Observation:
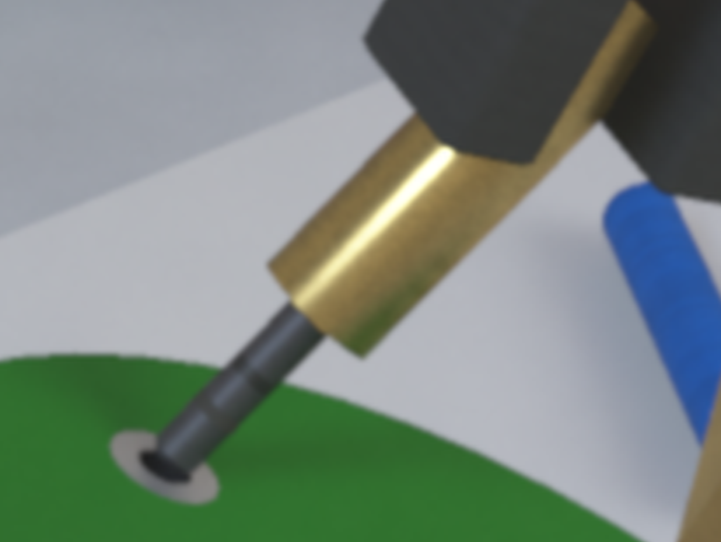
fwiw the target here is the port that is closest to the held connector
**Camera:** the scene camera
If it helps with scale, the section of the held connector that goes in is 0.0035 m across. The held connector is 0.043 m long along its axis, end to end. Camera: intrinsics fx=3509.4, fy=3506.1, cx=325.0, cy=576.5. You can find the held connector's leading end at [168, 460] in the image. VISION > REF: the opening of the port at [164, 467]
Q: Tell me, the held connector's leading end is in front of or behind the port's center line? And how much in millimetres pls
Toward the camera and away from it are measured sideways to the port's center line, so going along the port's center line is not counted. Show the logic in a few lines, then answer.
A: Tip at [168, 460], port at [164, 467]
Gap along the axis ≈ 0.6 mm
Pushed straight in, it lands at [165, 467]
Its miss has a component of 0.2 px away from the viewer
Scale that way ≈ 6.79 px/mm
Offset = 0.2 / 6.79 = 0.0 mm
Answer: 0.0 mm

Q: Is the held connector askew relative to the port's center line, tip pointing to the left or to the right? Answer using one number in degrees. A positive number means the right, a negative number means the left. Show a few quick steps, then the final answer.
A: Tip at [168, 460]
20 mm back along its center line: [379, 245]
If it were straight, that would be at [298, 211]
The difference has a component of 88.7 px to the right
At about 15.55 px/mm, that's 88.7 / 15.55 = 5.7 mm
Its tail end leans asin(5.7 / 20) = 17° that way, so its tip points to the left
Answer: -17

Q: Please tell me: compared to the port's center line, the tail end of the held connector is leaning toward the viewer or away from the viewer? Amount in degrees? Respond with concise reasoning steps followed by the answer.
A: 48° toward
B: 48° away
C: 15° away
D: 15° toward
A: If it were straight, the held connector would be seen about 63° from end-on
It's seen about 78° from end-on
Its tail end leans 78 - 63 = 15° away from the viewer, so its tip points toward the viewer
Answer: C
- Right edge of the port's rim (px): [191, 481]
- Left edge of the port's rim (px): [137, 453]
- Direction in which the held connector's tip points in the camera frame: [-0.70, 0.69, 0.19]
